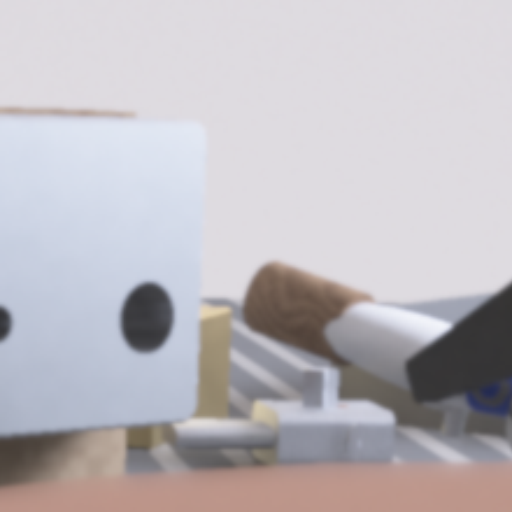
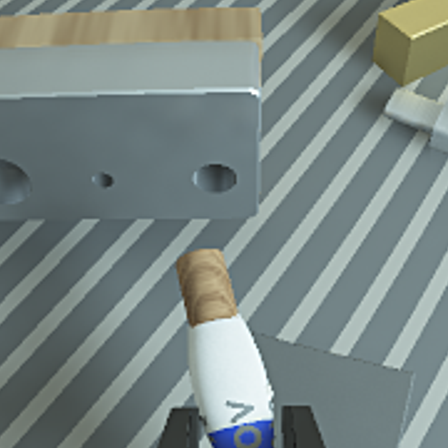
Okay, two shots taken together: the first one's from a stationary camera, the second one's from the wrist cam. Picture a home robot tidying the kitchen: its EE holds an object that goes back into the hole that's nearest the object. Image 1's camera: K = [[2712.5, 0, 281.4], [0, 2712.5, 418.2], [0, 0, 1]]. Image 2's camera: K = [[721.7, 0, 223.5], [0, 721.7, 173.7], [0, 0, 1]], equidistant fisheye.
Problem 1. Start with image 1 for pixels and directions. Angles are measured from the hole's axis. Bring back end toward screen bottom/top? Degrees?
Toward screen top, 11°

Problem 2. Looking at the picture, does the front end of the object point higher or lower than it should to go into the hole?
higher

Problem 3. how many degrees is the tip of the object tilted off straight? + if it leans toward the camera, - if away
+15°

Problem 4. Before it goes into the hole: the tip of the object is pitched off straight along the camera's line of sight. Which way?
Toward the lens

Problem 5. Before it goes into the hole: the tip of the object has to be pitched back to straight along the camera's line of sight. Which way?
Away from the lens

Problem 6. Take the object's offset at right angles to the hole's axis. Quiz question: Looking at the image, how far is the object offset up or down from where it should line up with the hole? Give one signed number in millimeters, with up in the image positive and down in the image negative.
+6 mm

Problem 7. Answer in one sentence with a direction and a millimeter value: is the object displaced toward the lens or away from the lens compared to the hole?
It is displaced 4 mm toward the lens.

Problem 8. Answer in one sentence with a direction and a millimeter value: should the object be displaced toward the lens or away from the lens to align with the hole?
It should be displaced 4 mm away from the lens.

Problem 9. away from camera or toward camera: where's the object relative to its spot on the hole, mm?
toward camera, 4 mm
